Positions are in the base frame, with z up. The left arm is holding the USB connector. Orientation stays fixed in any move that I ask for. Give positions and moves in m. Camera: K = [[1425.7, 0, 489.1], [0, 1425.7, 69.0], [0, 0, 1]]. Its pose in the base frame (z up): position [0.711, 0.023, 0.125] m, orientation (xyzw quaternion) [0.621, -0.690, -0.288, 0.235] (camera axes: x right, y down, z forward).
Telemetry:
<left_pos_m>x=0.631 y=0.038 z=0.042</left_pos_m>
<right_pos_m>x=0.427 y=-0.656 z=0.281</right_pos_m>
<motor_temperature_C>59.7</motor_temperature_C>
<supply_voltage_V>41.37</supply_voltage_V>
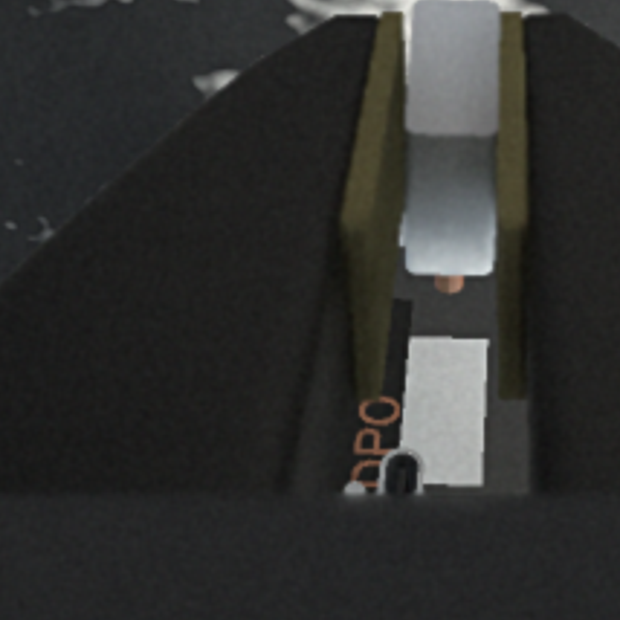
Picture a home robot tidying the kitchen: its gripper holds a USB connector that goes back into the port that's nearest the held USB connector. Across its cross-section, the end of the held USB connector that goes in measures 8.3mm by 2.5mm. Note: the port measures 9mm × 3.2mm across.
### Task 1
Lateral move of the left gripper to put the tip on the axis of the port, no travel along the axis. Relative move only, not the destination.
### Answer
x=0.001 y=0.005 z=0.008
